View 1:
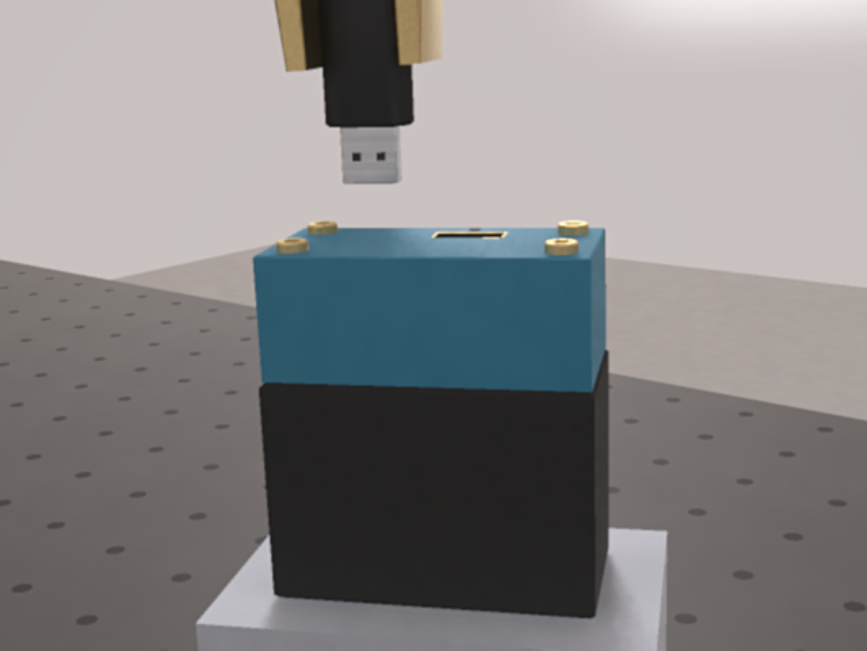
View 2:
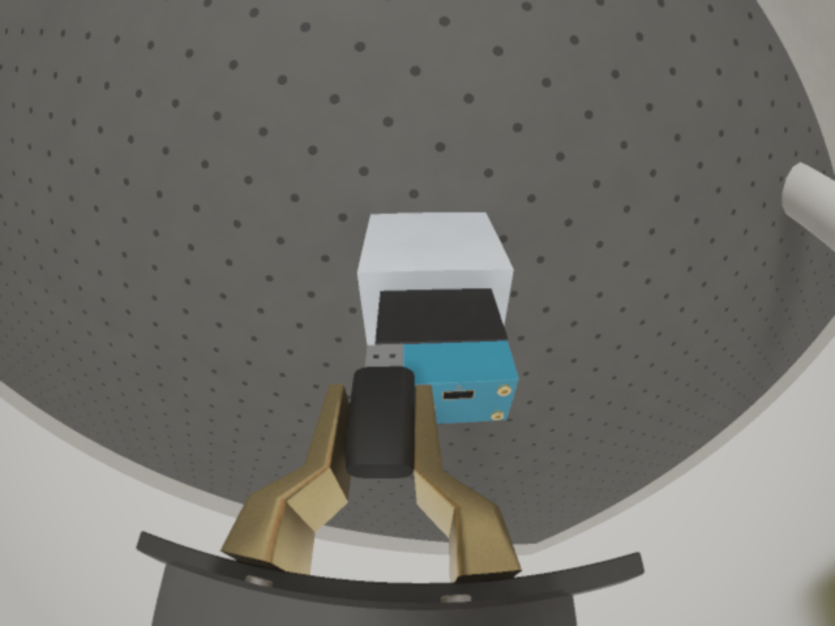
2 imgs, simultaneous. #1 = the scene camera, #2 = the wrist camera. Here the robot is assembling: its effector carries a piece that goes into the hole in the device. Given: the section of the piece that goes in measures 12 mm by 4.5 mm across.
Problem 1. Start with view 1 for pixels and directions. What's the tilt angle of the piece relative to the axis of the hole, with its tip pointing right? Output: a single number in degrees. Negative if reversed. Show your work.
Tip at (372, 182)
30 mm back along its center line: (365, 37)
If it were straight, that would be at (365, 37)
The difference has a component of 0.1 px right
At about 4.83 px/mm, that's 0.1 / 4.83 = 0.0 mm
Its back end leans asin(0.0 / 30) = 0° that way
Answer: 0
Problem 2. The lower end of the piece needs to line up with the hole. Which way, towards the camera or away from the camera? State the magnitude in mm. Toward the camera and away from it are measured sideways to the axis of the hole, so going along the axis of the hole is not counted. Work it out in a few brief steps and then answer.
View 1: tip at (372, 182), hole at (469, 235)
View 2: tip at (385, 348), hole at (458, 394)
Let g be the gap along the axis, d the offset away from view 1's camera, and s the offset to the right in view 1
s ≈ -18.7 mm
In view 1 it looks 11.8 mm out along the axis: 0.98 g + 0.18 d + 0.01 s = 11.8
In view 2 it looks -18.2 mm out along the axis: 0.79 g - 0.61 d - 0.05 s = -18.2
Solving: g = 5.2 mm, d = 38.1 mm
Answer: towards, 38.1 mm
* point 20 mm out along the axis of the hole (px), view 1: (466, 125)
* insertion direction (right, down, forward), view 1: [0.04, 0.97, 0.25]
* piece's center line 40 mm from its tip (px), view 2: (380, 455)
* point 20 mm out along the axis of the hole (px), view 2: (463, 436)
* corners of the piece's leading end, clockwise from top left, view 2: (367, 344), (403, 343), (404, 353), (368, 354)
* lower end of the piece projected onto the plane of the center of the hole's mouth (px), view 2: (386, 338)
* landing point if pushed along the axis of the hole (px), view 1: (373, 207)
